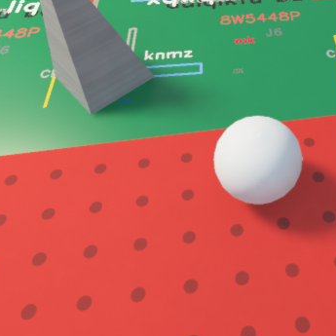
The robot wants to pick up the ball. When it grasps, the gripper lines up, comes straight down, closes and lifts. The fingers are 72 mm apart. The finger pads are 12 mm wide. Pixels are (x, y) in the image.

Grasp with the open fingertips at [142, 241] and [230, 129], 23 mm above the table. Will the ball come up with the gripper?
No
